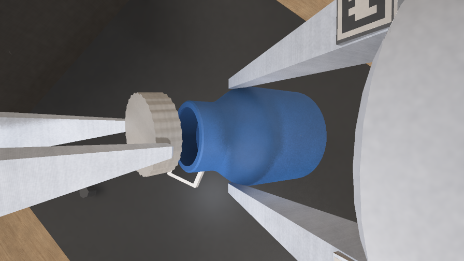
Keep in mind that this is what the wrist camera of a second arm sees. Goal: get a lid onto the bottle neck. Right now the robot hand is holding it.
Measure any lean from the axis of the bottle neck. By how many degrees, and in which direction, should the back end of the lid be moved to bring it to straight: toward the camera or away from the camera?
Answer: 6°, away from the camera
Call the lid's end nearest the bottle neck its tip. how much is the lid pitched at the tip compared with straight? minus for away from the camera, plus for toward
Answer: -6°
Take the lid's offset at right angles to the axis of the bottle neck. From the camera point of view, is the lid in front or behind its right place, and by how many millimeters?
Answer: Behind, 13.8 mm
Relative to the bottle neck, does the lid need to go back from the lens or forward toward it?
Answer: Forward toward the lens, 13.8 mm.
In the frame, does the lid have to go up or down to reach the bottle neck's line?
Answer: It has to go down in the frame.
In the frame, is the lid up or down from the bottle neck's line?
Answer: It's up from the line in the frame.
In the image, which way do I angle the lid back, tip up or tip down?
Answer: Tip down
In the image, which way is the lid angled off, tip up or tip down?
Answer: Tip up
